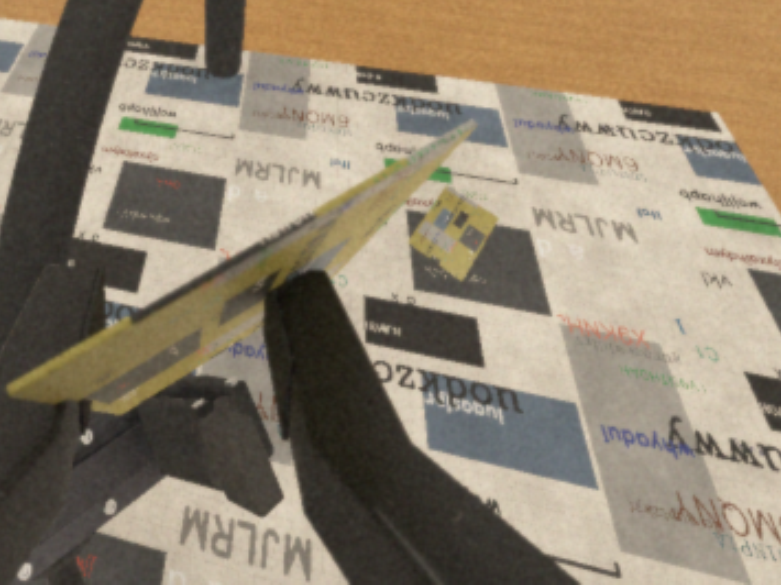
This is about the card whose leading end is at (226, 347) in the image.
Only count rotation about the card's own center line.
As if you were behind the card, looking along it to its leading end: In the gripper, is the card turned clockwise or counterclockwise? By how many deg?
29° counterclockwise
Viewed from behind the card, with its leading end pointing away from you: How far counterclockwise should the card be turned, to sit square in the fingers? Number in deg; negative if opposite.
-29
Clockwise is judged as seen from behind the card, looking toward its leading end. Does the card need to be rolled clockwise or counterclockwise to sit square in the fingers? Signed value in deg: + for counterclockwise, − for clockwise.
-29
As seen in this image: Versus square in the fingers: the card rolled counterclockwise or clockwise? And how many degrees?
29° counterclockwise
